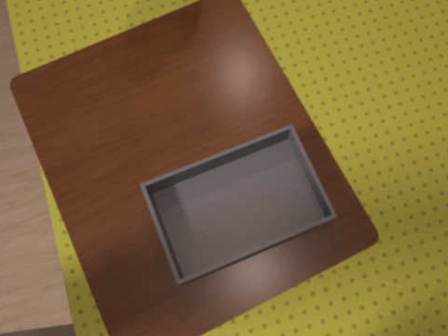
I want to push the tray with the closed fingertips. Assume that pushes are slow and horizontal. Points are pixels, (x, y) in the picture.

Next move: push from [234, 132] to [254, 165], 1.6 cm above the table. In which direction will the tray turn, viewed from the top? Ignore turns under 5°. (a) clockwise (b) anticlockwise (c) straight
a

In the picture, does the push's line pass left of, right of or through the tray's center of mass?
Right of it

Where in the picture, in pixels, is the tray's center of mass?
[238, 205]
